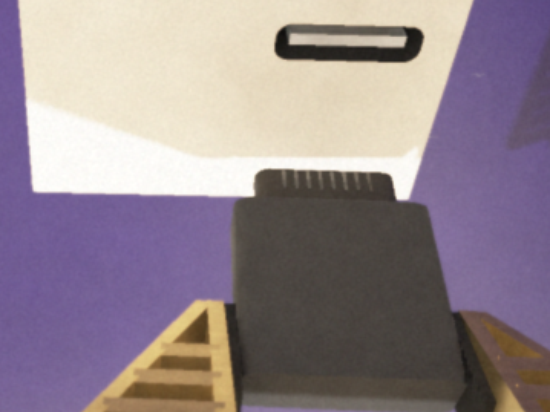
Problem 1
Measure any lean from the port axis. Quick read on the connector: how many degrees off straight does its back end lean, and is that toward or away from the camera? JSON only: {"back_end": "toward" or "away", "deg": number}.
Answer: {"back_end": "away", "deg": 5}

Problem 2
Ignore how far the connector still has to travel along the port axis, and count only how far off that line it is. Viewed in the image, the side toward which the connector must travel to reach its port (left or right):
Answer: Right

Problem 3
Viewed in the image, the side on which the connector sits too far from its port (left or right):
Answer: Left

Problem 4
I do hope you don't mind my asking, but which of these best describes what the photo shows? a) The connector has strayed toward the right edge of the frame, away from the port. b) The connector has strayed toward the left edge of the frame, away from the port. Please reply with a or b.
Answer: b

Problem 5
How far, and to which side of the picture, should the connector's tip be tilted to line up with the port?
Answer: 4° to the left

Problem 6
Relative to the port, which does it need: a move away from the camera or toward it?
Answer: toward

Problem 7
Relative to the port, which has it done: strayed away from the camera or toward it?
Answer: away
